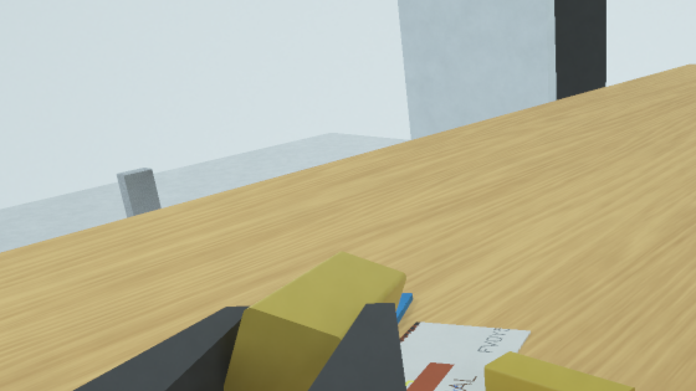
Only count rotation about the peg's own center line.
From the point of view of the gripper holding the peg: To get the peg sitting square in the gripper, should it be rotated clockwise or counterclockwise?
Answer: Counterclockwise
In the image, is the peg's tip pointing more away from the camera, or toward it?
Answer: Away
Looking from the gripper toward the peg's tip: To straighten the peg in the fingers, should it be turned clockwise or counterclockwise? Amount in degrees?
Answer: Counterclockwise, 21 degrees
